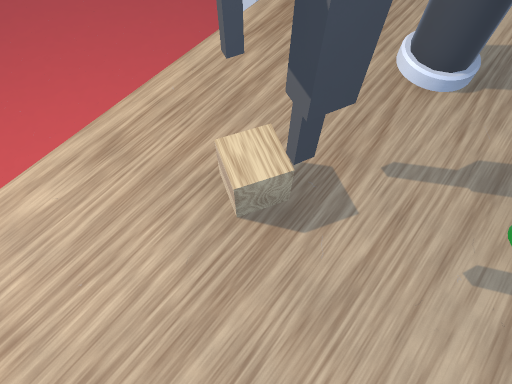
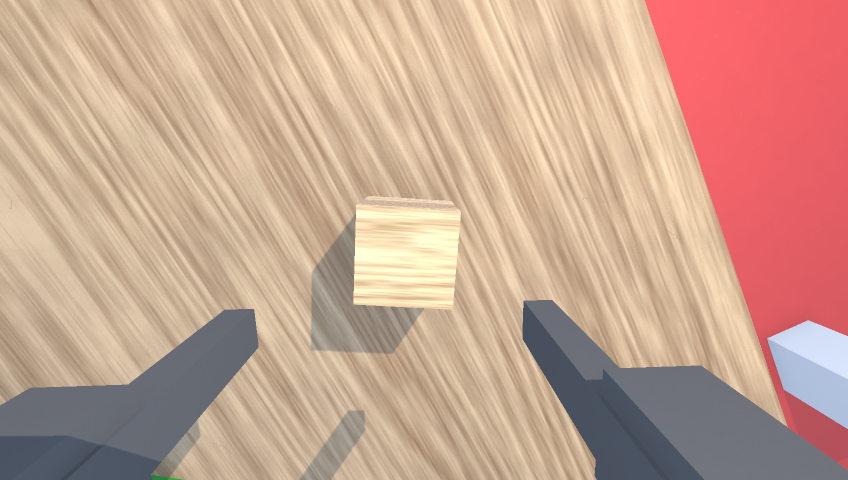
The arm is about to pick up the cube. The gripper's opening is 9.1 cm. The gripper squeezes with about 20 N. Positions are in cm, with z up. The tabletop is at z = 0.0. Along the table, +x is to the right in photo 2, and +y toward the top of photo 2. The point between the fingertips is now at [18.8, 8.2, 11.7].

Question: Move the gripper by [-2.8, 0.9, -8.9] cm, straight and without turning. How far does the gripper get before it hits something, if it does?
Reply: About 7.0 cm

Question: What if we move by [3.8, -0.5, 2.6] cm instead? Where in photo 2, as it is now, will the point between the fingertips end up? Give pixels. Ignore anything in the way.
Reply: [521, 378]

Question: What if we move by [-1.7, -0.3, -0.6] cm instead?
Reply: [344, 325]

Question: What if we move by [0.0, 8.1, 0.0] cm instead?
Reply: [385, 68]

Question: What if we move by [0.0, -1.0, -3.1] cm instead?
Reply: [395, 313]
